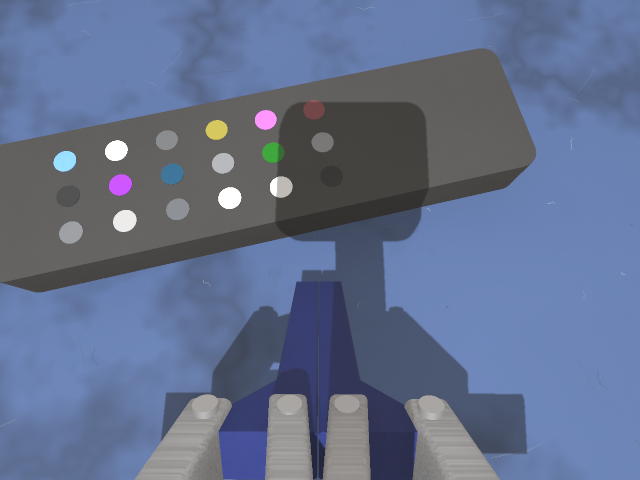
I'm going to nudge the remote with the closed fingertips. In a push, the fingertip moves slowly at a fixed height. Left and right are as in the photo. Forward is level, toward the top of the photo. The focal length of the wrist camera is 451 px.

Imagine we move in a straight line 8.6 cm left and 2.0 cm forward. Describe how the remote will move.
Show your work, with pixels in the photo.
The push goes from [318, 298] to [40, 233].
In the photo, it goes mostly left.
The center of mass is at [264, 168]. Projected to the push's height, it's at [262, 161].
The push's line passes below the center of mass.
Pushing left, below the center of mass, turns it clockwise.
Answer: It slides, and turns clockwise by about 10° (seen from above).

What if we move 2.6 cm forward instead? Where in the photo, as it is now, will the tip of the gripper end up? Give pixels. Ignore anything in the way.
[318, 216]

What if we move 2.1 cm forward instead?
[318, 230]

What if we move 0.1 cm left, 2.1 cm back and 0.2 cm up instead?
[313, 372]

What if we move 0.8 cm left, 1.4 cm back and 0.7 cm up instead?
[291, 345]
